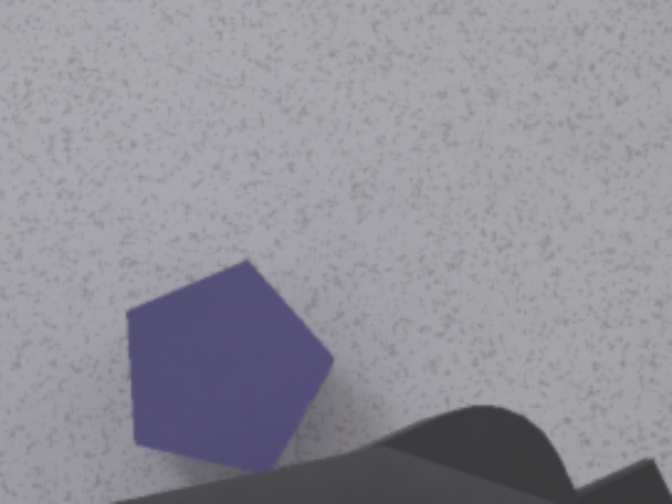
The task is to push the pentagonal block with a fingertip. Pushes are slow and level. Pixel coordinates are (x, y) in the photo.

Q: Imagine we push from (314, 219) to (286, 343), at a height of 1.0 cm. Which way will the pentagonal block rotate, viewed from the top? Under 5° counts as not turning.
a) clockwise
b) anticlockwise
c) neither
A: a
